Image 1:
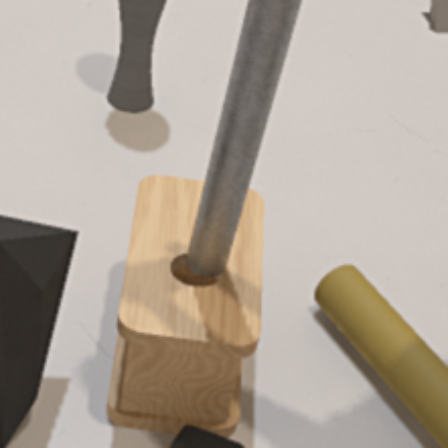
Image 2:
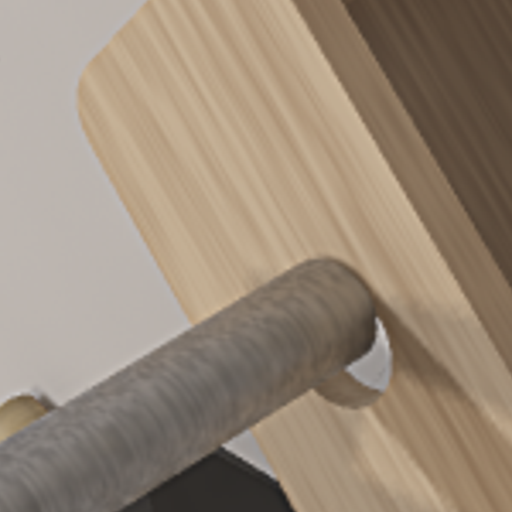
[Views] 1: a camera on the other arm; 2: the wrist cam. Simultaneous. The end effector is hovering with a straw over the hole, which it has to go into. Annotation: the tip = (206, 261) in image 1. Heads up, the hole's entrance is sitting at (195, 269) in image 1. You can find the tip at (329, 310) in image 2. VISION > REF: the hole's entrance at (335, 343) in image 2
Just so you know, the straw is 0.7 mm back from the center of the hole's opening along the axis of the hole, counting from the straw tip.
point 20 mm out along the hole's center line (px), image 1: (207, 206)
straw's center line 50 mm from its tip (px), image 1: (247, 104)
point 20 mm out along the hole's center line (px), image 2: (163, 424)
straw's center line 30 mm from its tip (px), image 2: (87, 459)
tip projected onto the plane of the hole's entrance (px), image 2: (335, 307)
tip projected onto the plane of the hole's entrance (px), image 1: (205, 263)

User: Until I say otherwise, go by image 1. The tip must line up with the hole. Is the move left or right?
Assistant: left

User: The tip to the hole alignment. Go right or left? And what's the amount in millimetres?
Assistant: left, 2.2 mm

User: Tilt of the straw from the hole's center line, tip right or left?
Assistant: left

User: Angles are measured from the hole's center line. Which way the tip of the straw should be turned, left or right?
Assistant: It should be turned to the right.

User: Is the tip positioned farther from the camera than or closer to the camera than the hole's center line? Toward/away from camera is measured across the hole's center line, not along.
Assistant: farther

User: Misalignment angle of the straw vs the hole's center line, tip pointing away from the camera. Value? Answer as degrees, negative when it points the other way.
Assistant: 5

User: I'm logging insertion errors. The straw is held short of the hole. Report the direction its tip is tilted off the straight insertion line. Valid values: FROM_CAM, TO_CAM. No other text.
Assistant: FROM_CAM

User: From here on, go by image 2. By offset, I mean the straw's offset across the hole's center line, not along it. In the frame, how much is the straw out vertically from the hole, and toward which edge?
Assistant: 3.0 mm, toward the top edge
